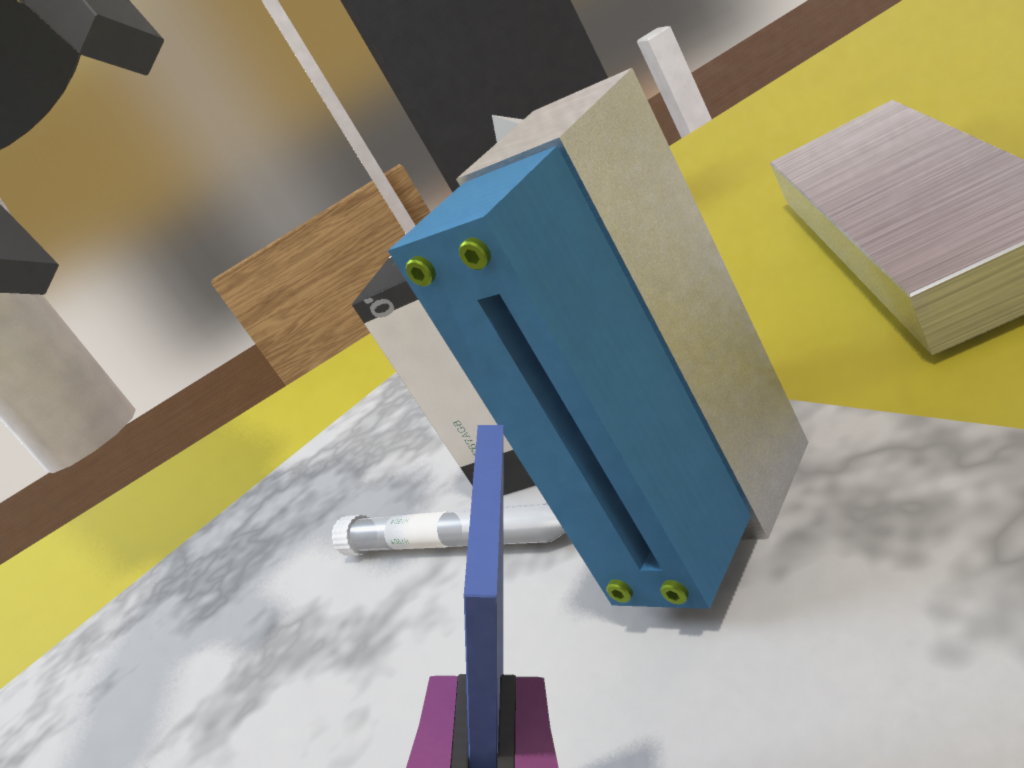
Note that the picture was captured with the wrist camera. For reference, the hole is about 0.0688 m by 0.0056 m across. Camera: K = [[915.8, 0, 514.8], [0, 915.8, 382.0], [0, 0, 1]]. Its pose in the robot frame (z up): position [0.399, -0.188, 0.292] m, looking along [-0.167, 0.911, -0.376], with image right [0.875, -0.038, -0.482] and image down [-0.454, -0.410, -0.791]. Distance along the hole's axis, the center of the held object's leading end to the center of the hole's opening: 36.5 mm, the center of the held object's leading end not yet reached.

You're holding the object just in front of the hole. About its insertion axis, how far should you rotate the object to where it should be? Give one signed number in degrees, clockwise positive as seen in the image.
-30°
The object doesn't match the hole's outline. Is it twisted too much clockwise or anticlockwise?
clockwise
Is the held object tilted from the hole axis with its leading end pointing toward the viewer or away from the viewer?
away
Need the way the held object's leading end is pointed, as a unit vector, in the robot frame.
[0.10, 0.99, 0.07]
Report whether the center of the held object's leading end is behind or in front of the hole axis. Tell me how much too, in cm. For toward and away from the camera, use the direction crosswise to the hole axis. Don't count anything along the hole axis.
0.0 cm
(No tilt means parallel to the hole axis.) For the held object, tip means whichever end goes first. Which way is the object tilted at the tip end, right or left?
Left
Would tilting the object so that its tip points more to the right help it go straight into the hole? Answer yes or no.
yes
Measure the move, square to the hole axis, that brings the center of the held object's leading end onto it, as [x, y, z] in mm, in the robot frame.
[-0.8, 0.6, 2.0]
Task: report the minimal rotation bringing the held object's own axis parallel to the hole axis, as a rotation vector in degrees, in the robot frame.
[-4, 3, -30]
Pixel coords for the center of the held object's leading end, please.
(492, 591)
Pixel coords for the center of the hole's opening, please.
(575, 443)
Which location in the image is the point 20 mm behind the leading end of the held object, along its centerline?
(487, 685)
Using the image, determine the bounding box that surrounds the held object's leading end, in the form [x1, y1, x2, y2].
[477, 424, 503, 724]
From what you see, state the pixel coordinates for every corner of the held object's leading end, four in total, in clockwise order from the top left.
(477, 424), (503, 424), (503, 724), (483, 724)
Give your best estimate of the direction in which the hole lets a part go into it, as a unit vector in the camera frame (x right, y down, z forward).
[0.47, -0.60, 0.65]
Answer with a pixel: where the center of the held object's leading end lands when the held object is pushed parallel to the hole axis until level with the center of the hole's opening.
(584, 450)
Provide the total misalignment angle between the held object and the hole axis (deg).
30
